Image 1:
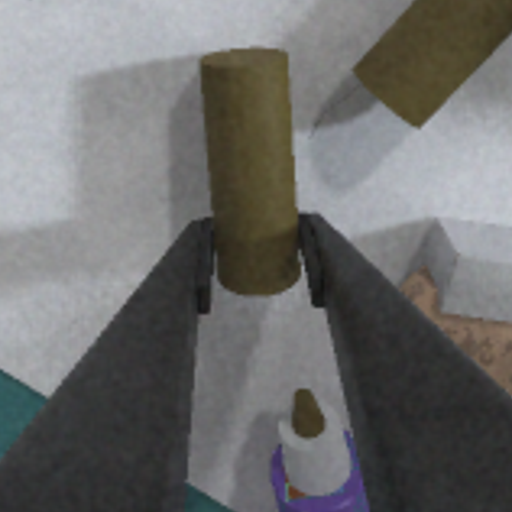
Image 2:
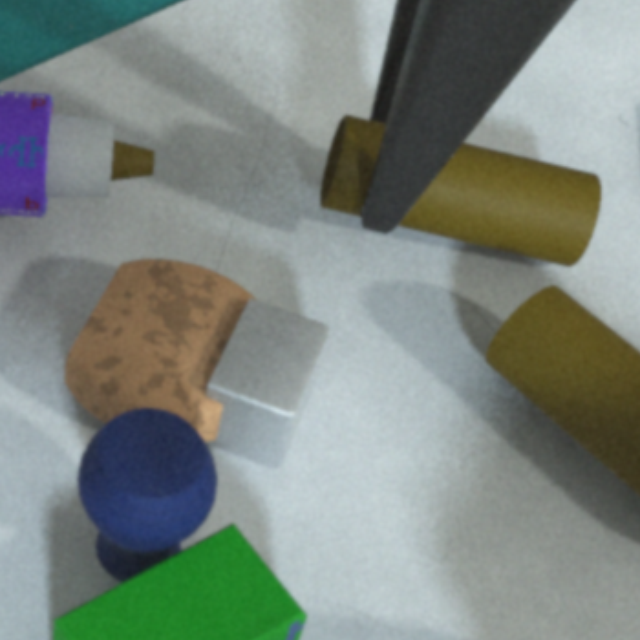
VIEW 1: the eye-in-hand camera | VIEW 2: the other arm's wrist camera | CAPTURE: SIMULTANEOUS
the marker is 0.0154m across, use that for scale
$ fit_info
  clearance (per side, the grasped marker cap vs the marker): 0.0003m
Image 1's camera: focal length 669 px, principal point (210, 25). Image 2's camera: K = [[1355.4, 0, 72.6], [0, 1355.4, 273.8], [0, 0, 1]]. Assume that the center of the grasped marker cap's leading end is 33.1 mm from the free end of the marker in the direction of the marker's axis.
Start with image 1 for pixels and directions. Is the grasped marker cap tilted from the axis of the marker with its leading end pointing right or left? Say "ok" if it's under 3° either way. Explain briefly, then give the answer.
Leading end at (258, 274)
30 mm back along its center line: (249, 137)
If it were straight, that would be at (229, 146)
The difference has a component of 21.0 px right
At about 4.97 px/mm, that's 21.0 / 4.97 = 4.2 mm
Its rear end leans asin(4.2 / 30) = 8° that way, so its leading end points left
Answer: left
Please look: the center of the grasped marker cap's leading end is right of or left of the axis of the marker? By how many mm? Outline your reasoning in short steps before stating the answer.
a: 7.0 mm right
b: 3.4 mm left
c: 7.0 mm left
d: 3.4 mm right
Leading end at (258, 274), marker at (302, 396)
Gap along the axis ≈ 33.1 mm
Pushed straight on, it lands at (287, 400)
Its miss has a component of 15.4 px left
Scale that way ≈ 4.49 px/mm
Offset = 15.4 / 4.49 = 3.4 mm
Answer: b
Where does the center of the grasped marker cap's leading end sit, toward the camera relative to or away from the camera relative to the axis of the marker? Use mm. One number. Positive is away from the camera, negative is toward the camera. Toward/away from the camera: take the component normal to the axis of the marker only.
-0.1
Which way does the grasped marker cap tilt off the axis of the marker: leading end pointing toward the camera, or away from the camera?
toward
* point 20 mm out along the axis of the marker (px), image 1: (286, 322)
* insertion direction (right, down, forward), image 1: [0.21, 0.94, 0.25]
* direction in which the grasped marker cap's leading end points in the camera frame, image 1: [0.08, 0.98, 0.16]
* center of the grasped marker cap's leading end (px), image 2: (332, 161)
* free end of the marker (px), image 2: (153, 163)
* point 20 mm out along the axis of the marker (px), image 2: (262, 170)
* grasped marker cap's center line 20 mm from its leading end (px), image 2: (438, 186)
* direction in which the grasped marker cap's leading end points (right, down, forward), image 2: [-0.97, -0.24, 0.03]
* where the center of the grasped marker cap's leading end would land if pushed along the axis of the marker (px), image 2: (154, 149)
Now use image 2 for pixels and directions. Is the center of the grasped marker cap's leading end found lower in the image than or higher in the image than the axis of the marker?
higher
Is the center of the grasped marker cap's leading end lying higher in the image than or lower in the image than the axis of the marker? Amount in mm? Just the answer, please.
2.5 mm higher
